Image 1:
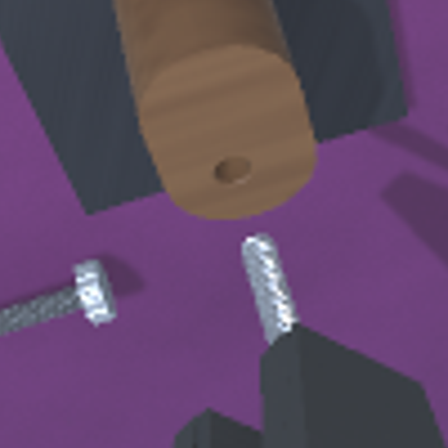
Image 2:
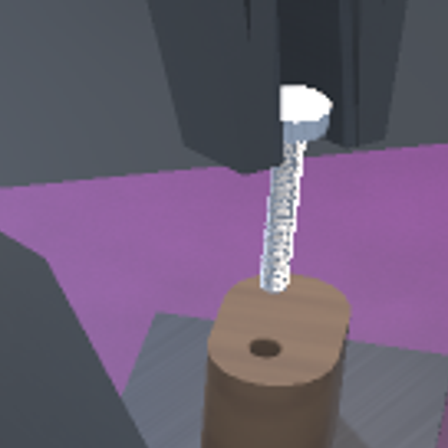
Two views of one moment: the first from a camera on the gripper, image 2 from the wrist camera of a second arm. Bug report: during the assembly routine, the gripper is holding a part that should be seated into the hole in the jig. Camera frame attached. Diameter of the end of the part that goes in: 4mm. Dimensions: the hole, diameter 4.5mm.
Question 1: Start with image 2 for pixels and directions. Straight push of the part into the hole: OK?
Yes. It's lined up and straight, so slide it straight in.
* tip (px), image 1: (256, 245)
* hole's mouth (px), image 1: (233, 171)
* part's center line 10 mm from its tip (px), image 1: (278, 314)
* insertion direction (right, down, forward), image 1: [-0.25, -0.81, 0.53]
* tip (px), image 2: (273, 285)
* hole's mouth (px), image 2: (265, 347)
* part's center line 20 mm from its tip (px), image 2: (286, 168)
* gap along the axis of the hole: 0.011 m
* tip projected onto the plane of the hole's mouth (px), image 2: (267, 349)
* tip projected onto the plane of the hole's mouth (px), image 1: (236, 172)
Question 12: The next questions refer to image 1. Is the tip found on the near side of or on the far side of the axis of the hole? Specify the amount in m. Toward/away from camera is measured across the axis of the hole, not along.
0.000 m
